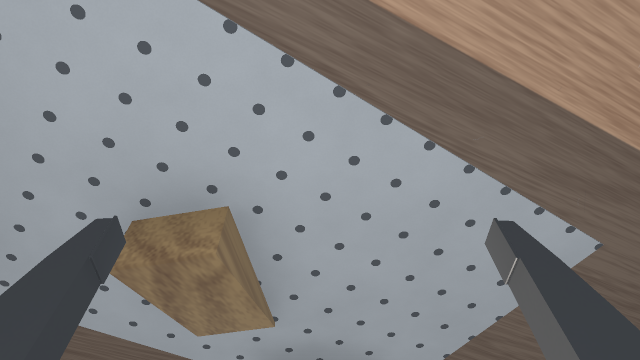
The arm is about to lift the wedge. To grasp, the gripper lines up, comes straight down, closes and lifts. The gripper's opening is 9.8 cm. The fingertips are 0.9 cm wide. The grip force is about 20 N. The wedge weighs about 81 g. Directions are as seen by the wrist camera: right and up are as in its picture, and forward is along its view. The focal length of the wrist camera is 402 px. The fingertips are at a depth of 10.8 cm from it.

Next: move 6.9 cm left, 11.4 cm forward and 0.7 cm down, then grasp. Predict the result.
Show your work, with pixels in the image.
Open fingertips: [99, 216] and [278, 217]
Their height above the table: 1.1 cm
Way in: clear.
The fingers overlap it by 2.7 cm from their tips.
They meet a corner or a slope.
That's too steep for friction to hold.
Answer: It slips out as the fingers close.
